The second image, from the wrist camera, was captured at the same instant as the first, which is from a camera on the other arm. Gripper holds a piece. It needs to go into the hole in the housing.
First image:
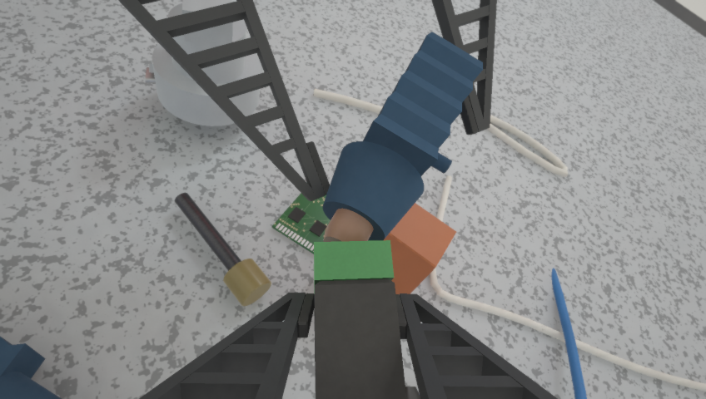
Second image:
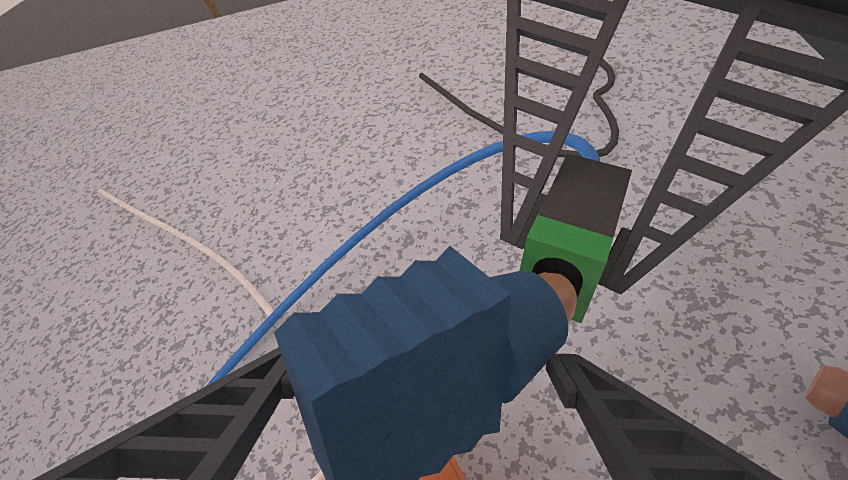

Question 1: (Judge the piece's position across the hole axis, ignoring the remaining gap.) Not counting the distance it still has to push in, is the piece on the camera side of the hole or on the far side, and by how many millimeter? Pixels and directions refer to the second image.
On the far side, 1 mm.
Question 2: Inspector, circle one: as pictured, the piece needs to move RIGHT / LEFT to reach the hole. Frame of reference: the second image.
Left
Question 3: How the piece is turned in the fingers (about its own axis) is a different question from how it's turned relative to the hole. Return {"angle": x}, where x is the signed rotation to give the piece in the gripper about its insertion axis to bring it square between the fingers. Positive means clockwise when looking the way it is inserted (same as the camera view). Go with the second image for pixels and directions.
{"angle": 5.8}
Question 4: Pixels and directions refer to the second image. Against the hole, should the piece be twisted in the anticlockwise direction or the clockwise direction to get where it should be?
clockwise
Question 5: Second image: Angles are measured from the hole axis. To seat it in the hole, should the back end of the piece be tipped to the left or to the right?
right
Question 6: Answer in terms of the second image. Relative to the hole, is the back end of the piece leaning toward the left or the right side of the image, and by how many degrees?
Toward the left side, 30.9 degrees
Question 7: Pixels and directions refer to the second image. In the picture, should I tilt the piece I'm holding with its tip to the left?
Yes
